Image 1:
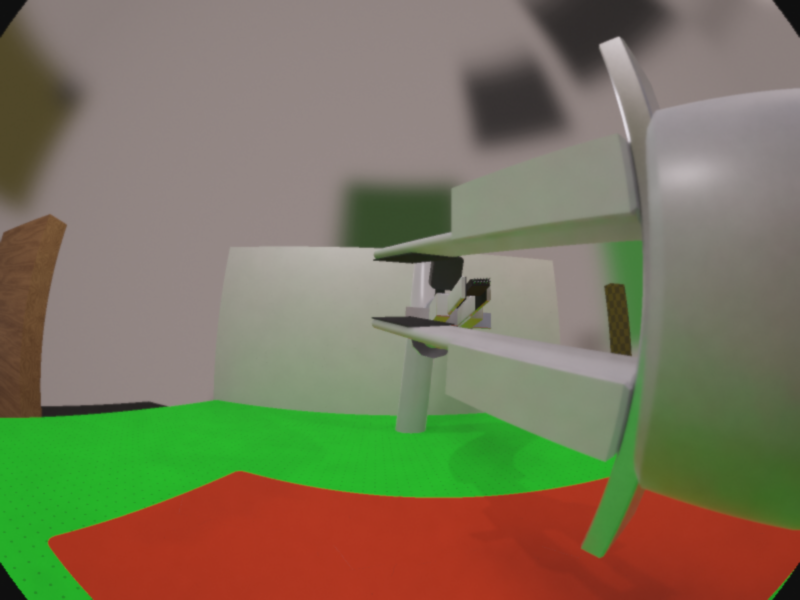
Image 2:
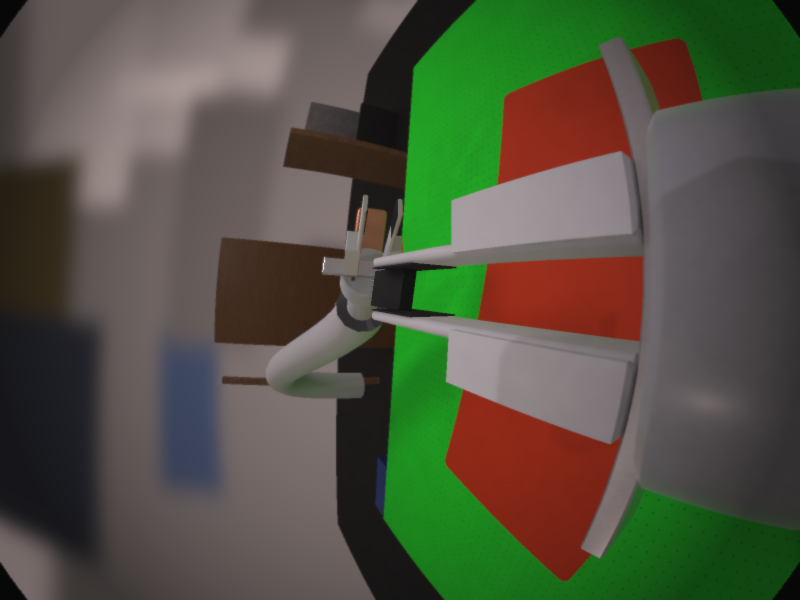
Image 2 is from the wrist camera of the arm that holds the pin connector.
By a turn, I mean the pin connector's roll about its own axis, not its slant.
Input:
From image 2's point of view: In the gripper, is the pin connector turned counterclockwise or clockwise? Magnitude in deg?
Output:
7° clockwise
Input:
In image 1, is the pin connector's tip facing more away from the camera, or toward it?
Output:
Toward
